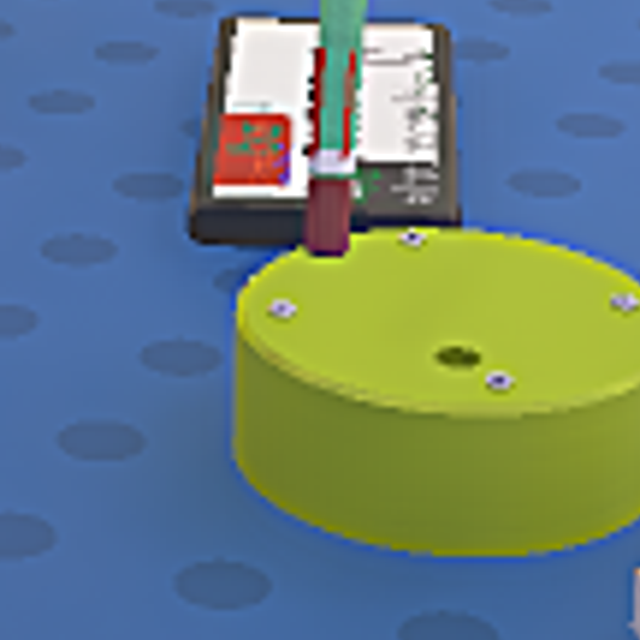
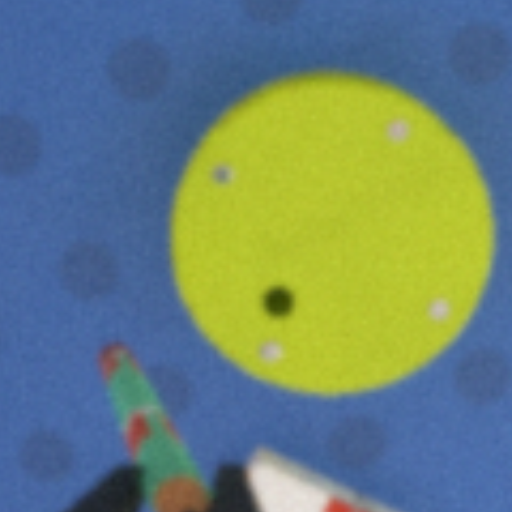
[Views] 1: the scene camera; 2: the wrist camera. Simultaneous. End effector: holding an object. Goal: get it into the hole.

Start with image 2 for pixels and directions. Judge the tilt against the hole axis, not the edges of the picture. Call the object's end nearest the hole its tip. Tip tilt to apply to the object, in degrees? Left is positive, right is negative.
-9.2°

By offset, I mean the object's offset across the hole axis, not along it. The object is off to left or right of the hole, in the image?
Left

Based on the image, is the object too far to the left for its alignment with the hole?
Yes

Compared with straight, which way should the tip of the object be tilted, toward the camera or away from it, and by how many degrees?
Toward the camera, 12.8°

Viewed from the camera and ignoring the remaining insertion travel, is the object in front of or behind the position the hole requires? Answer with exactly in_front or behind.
behind
